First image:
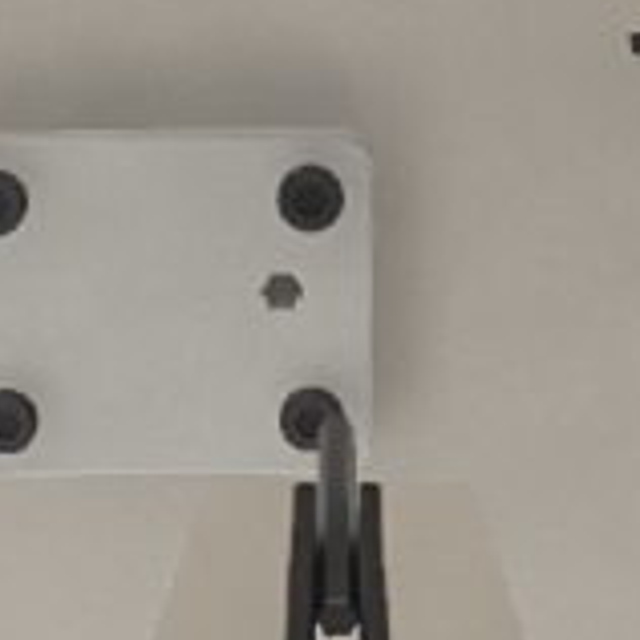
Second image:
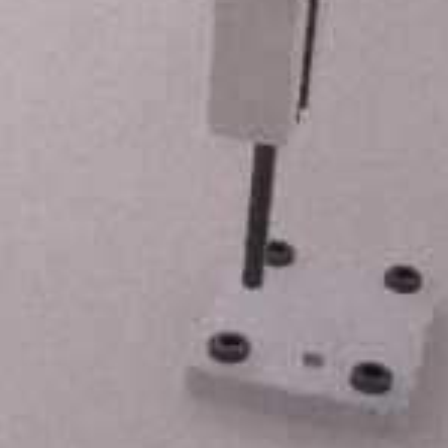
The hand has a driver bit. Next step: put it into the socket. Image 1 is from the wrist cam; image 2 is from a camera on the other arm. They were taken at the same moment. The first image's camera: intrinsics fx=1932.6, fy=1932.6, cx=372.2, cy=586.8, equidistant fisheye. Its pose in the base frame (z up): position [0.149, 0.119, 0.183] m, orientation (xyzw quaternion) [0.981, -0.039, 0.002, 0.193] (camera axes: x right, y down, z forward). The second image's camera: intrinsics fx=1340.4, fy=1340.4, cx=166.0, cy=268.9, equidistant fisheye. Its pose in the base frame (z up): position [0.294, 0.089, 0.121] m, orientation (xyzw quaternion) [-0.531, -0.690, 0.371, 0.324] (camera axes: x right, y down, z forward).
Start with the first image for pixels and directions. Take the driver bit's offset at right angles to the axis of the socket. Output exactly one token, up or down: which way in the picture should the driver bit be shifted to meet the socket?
up

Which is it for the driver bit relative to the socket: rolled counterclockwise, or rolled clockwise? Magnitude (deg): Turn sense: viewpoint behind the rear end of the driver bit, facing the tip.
Hard to tell from this view: probably between 17 degrees clockwise and 12 degrees counterclockwise. I'd look again from closer, or from another side.

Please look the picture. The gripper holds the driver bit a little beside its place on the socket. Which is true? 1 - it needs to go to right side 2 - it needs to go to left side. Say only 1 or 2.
2
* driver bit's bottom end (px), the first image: [336, 429]
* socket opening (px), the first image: [283, 292]
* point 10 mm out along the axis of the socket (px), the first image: [280, 319]
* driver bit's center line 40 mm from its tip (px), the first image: [337, 618]
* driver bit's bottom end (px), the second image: [252, 285]
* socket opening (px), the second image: [313, 360]
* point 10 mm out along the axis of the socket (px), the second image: [322, 298]
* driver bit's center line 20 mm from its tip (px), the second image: [266, 147]
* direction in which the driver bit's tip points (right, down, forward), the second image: [-0.05, 0.86, 0.52]
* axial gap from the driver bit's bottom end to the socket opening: 12.8 mm
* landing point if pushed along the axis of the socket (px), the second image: [244, 364]
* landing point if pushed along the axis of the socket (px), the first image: [336, 386]
